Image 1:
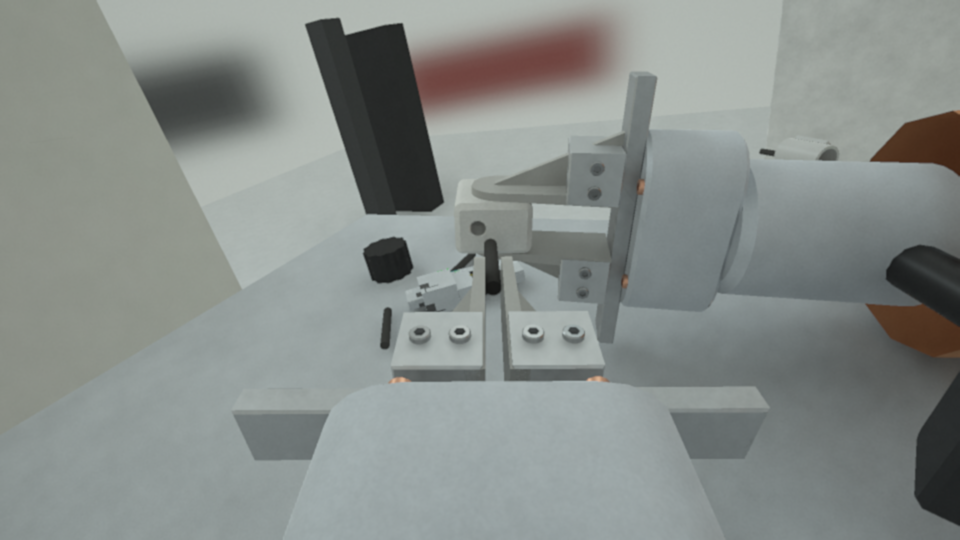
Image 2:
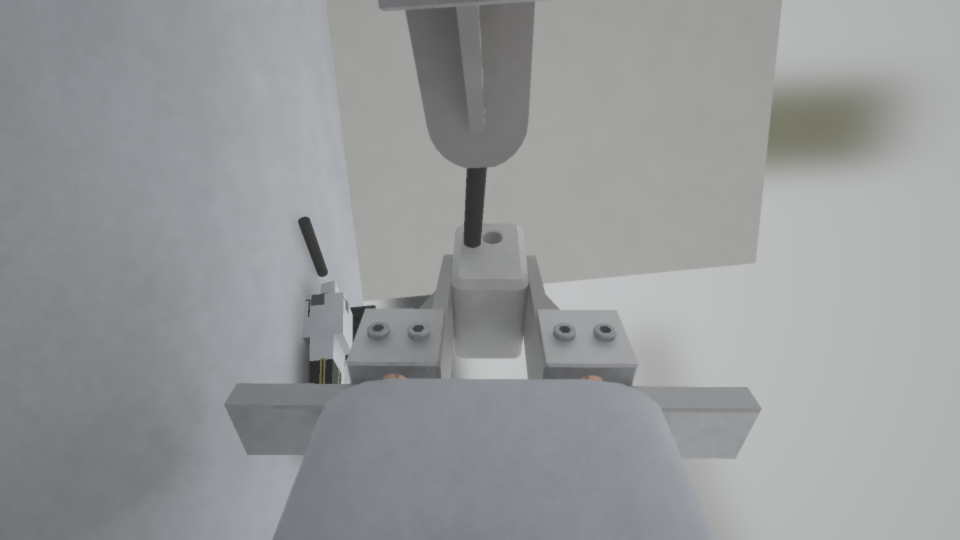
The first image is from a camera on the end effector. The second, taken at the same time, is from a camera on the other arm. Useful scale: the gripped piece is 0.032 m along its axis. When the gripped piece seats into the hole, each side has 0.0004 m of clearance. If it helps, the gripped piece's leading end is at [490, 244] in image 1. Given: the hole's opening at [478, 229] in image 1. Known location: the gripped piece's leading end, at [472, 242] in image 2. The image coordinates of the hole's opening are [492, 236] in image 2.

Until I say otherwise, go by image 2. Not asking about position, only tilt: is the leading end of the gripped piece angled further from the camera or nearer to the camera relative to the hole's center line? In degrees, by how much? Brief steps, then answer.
If it were straight, the gripped piece would be seen about 52° from end-on
It's seen about 51° from end-on
Its back end leans 52 - 51 = 1° nearer to the camera, so its leading end points further from the camera
Answer: further, 1°

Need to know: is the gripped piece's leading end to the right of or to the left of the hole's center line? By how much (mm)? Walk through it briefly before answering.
Leading end at [472, 242], hole at [492, 236]
Gap along the axis ≈ 1.3 mm
Pushed straight in, it lands at [472, 246]
Its miss has a component of 20.2 px to the left
Scale that way ≈ 3.77 px/mm
Offset = 20.2 / 3.77 = 5.4 mm
Answer: left, 5.4 mm

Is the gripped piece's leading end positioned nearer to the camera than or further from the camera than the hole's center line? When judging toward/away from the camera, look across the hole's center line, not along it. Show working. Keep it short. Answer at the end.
Image 2: leading end at [472, 242], hole at [492, 236]
Image 1: leading end at [490, 244], hole at [478, 229]
Let g be the gap along the axis, d the offset away from image 2's camera, and s the offset to the right in image 2
s ≈ -5.4 mm
In image 2 it looks -1.6 mm out along the axis: 0.8 g + 0.6 d + 0.02 s = -1.6
In image 1 it looks 4.4 mm across the axis (right is positive): -1.0 d - 0.04 s = 4.4
Solving: g = 1.3 mm, d = -4.2 mm
Answer: nearer

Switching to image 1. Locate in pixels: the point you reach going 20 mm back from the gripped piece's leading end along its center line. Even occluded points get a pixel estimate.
[492, 269]

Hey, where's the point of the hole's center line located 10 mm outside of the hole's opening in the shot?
[477, 241]

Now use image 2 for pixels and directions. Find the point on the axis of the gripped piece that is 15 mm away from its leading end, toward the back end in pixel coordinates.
[475, 192]

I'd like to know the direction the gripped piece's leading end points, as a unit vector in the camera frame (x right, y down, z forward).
[-0.06, 0.74, 0.67]

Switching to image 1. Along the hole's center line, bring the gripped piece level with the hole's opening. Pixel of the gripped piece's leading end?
[490, 243]

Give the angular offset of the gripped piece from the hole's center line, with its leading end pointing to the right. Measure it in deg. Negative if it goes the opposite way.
-1
